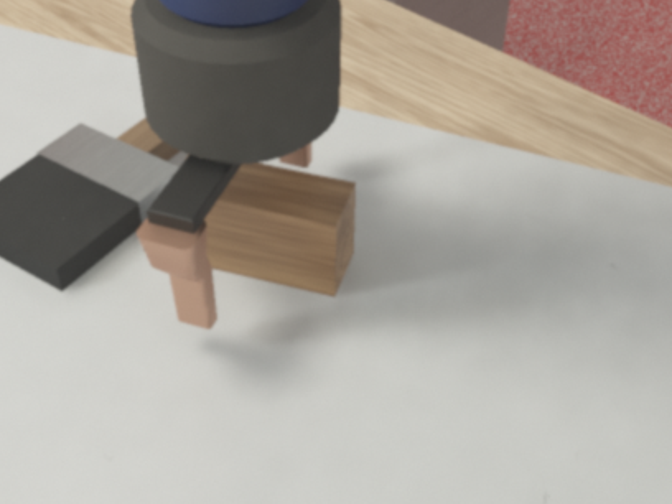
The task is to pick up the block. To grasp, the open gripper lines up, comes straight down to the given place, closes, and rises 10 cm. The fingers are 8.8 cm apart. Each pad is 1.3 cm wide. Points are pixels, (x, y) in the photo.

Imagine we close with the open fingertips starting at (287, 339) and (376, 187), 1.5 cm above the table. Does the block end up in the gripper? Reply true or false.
true
